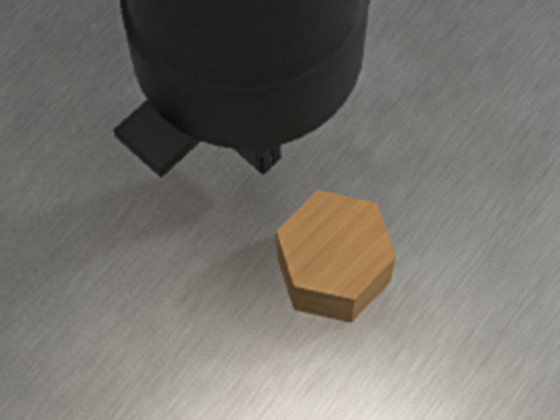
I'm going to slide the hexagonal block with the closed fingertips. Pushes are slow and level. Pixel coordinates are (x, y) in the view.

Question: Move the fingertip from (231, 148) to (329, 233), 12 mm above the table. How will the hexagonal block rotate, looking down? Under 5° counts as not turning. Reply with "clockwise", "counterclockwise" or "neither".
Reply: clockwise
